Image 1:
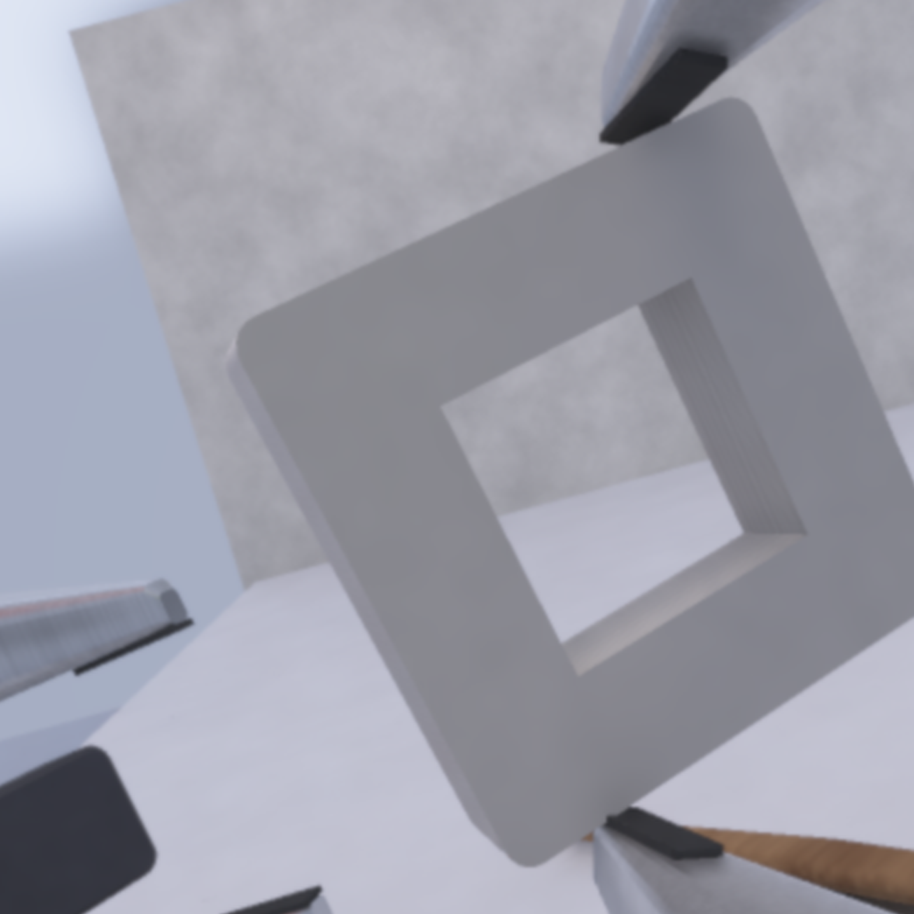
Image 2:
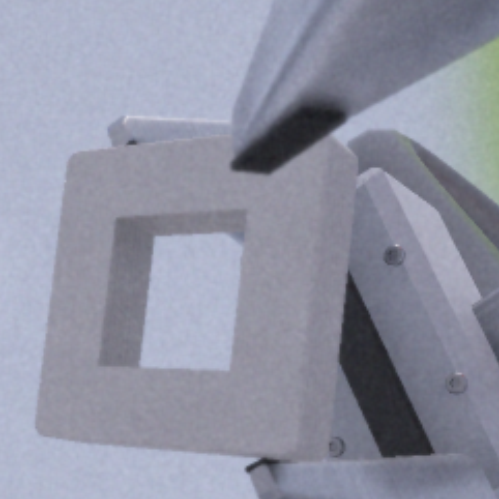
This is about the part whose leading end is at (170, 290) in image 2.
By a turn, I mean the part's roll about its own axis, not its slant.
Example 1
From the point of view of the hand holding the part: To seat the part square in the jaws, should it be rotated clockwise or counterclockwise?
Clockwise
